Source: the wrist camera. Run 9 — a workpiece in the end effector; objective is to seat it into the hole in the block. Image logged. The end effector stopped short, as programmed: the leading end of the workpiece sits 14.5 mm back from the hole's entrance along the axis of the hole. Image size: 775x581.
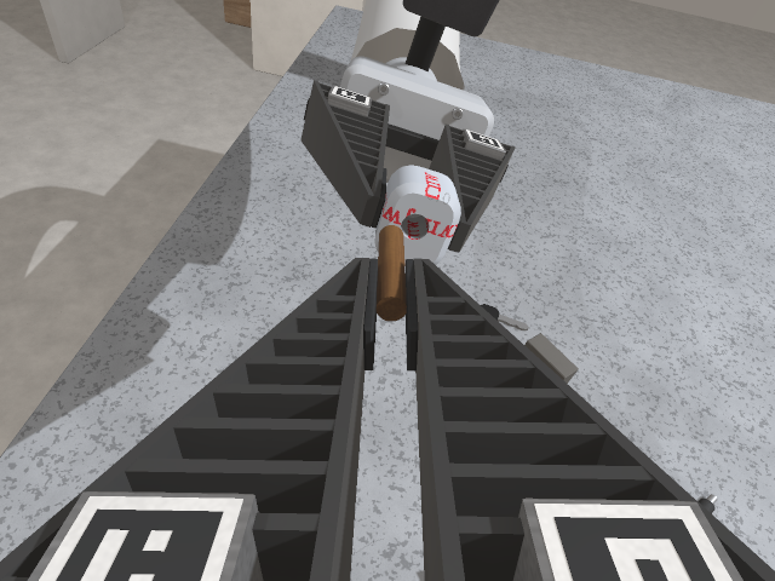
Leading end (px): (391,236)
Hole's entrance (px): (415,226)
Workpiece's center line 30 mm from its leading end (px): (391,305)
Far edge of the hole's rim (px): (415,239)
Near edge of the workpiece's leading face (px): (390,225)
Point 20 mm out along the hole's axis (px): (417,260)
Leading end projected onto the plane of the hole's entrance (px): (391,213)

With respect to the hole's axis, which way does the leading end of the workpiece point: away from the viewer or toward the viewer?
Toward

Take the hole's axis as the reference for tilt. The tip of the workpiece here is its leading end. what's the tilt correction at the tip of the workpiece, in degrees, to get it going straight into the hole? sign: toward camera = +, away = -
-2°

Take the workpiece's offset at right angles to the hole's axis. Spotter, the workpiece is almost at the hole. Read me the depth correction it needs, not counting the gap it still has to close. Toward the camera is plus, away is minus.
-5 mm

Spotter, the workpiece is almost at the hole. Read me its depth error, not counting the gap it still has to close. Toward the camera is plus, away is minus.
+5 mm

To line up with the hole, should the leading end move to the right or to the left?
Right

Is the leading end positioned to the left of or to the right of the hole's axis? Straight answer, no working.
Left
